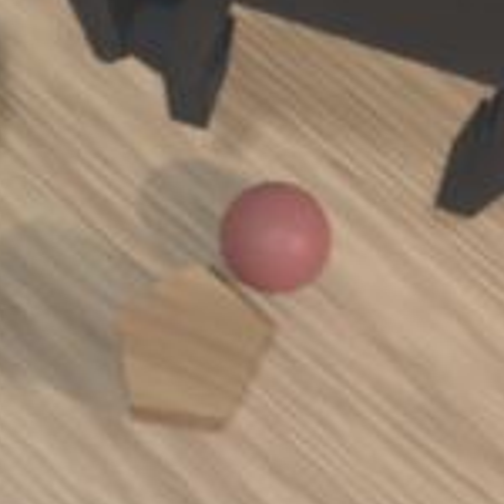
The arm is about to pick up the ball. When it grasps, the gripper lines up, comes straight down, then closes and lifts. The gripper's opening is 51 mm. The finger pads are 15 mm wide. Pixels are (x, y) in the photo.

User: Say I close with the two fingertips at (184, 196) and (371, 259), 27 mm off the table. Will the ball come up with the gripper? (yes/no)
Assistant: no
